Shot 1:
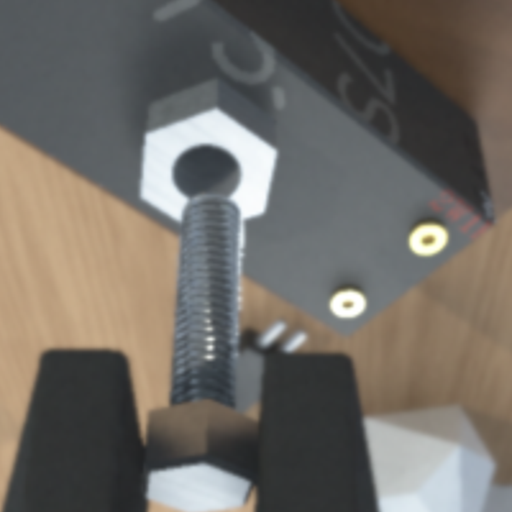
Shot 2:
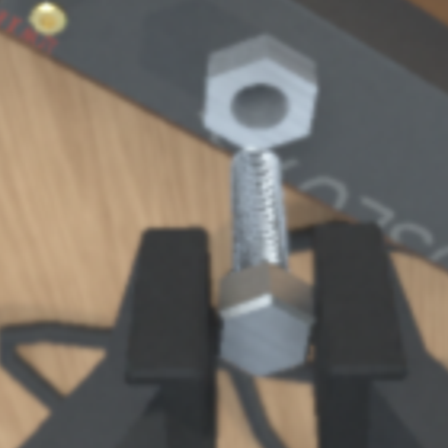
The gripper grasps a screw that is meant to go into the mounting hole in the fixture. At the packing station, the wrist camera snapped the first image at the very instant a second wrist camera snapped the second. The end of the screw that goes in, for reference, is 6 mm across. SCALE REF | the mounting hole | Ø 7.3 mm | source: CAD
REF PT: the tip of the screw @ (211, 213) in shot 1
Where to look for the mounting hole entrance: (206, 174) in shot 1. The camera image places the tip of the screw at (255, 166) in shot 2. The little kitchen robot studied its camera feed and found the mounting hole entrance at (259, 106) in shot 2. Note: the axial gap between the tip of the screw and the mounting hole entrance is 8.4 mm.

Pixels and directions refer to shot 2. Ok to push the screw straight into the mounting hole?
No. Swing the screw's back end 8 degrees further from the camera, pivoting on its tip. Move the screw 1 mm to the right and 2 mm nearer to the camera. Then push it straight in.
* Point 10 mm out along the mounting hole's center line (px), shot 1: (203, 242)
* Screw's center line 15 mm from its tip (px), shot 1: (205, 344)
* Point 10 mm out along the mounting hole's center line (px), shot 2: (261, 161)
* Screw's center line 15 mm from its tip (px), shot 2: (259, 246)
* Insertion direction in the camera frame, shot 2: [0.02, -0.62, 0.78]
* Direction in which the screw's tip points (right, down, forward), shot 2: [0.02, -0.52, 0.86]
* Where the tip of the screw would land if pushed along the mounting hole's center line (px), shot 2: (253, 120)
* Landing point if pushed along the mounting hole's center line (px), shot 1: (214, 156)
